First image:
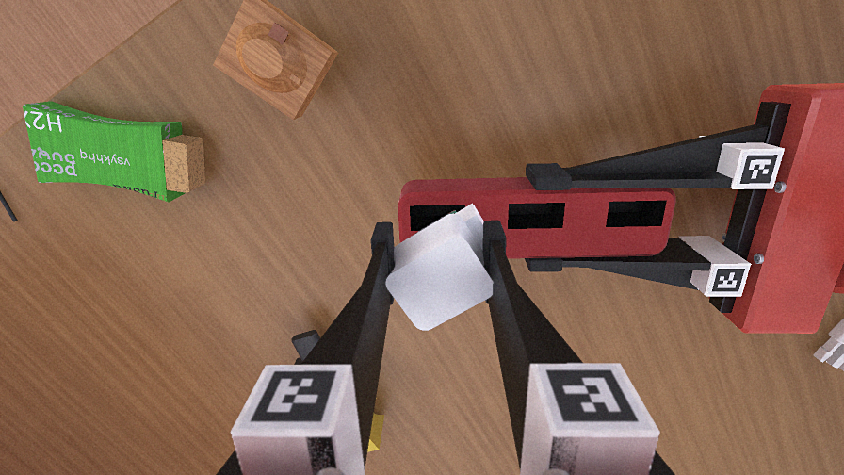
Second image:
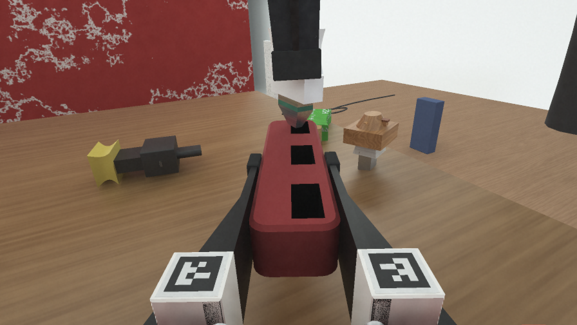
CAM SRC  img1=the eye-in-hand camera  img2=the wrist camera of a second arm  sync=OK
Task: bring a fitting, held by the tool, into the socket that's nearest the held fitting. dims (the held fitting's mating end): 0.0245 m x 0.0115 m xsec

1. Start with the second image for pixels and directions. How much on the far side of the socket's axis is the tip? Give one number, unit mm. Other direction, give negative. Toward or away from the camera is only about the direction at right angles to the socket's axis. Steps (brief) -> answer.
The second image: tip at x=294, y=125, socket at x=299, y=127
The first image: tip at x=437, y=225, socket at x=437, y=218
Let g be the gap along the axis, d the offset away from the second image's camera, and s the offset to the right in the second image
s ≈ -3.4 mm
In the second image it looks 1.3 mm out along the axis: 0.95 g + 0.32 d = 1.3
In the first image it looks -0.4 mm across the axis (right is positive): -1.0 d + 0.04 s = -0.4
Solving: g = 1.3 mm, d = 0.3 mm
=> 0.3
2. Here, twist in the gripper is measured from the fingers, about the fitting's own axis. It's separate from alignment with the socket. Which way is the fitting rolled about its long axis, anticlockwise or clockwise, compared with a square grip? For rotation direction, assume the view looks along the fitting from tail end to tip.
anticlockwise
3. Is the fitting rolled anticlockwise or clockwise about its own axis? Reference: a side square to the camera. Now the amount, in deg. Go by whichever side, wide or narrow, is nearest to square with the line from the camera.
anticlockwise, 32°
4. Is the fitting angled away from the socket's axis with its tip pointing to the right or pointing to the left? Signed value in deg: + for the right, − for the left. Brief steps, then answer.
Tip at x=294, y=125
20 mm back along its center line: x=295, y=95
If it were straight, that would be at x=294, y=95
The difference has a component of 0.9 px to the right
At about 1.54 px/mm, that's 0.9 / 1.54 = 0.6 mm
Its tail end leans asin(0.6 / 20) = 2° that way, so its tip points to the left
=> -2
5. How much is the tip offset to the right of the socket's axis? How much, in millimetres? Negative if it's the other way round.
-3.4
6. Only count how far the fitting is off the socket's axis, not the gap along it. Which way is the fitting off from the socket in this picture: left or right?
left
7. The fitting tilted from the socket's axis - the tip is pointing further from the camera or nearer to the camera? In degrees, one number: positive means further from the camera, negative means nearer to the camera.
0
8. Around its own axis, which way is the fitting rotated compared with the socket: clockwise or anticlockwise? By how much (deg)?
anticlockwise, 31°
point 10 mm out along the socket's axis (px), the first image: x=437, y=225
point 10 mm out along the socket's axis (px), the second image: x=299, y=112
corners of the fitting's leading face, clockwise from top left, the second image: x=287, y=123, x=293, y=122, x=301, y=126, x=295, y=128
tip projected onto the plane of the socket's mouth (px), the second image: x=294, y=127
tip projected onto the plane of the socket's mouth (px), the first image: x=437, y=224
